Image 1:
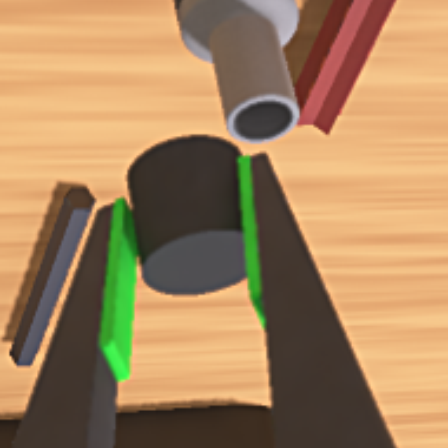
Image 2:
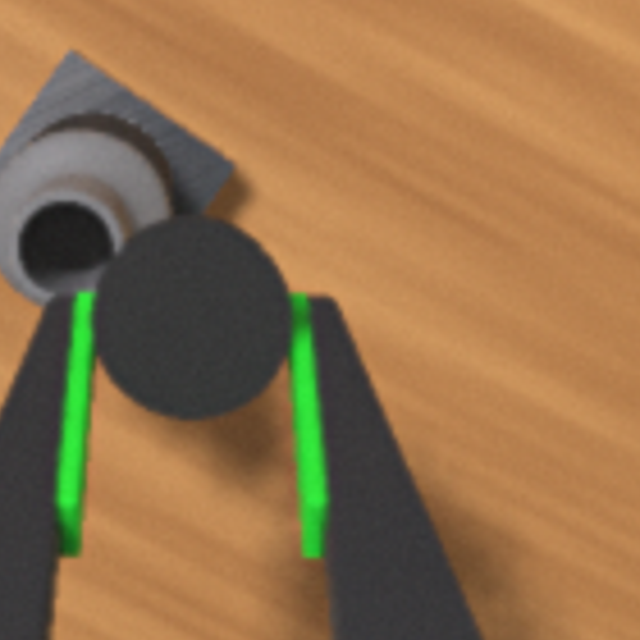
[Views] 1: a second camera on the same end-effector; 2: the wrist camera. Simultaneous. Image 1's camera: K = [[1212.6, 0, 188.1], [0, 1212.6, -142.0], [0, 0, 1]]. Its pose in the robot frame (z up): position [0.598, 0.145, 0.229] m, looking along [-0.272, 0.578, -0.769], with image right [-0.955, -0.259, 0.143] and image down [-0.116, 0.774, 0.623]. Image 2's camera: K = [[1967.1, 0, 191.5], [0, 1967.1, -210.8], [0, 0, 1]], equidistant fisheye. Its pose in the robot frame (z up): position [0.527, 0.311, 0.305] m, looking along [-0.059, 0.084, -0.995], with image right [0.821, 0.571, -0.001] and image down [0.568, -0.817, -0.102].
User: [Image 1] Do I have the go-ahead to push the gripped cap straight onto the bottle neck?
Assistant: No. Swing the gripped cap's back end 4.8° toward the viewer, pivoting on its leading end. Move the gripped cap 13.1 mm to the right and 2.1 mm away from the viewer. Then push it straight on.
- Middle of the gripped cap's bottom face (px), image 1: [184, 168]
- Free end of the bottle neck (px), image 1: [263, 120]
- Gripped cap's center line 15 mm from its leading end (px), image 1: [203, 260]
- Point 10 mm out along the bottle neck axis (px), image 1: [275, 173]
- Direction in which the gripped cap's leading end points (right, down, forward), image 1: [-0.17, -0.68, 0.71]
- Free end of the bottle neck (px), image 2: [65, 248]
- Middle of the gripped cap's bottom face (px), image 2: [192, 306]
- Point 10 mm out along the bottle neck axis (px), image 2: [58, 262]
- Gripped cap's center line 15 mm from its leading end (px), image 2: [191, 319]
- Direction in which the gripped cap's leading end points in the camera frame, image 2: [0.00, 0.19, 0.98]
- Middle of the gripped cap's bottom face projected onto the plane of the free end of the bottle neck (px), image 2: [192, 295]
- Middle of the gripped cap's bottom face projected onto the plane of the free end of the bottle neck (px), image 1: [178, 129]
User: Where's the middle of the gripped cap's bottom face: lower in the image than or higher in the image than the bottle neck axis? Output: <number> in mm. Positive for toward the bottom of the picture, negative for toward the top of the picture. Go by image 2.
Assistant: 4.6
